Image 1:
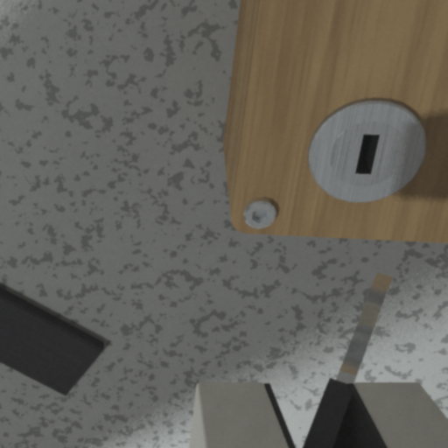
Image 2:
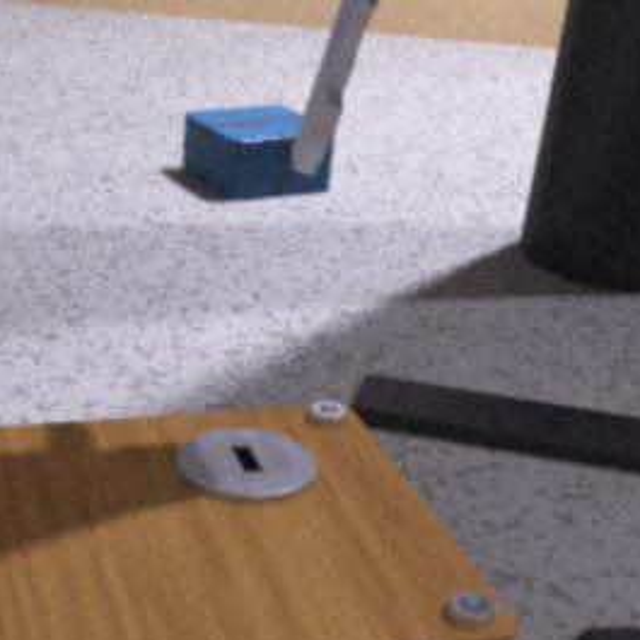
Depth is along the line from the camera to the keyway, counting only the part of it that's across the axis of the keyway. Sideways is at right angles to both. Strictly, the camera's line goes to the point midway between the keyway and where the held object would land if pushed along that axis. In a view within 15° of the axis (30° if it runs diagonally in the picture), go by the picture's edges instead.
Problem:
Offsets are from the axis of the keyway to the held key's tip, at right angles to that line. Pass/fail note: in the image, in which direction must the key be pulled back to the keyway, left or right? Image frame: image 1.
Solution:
Right

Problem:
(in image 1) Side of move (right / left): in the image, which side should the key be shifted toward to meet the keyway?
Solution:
Right

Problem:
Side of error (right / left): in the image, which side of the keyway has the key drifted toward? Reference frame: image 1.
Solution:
Left

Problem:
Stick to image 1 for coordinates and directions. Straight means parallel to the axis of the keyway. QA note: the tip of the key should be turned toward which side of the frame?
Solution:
Left

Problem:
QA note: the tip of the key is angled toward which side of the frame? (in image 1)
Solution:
Right

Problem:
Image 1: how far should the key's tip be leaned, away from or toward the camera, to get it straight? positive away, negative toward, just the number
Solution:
+6.2°

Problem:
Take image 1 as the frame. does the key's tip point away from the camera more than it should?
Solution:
no
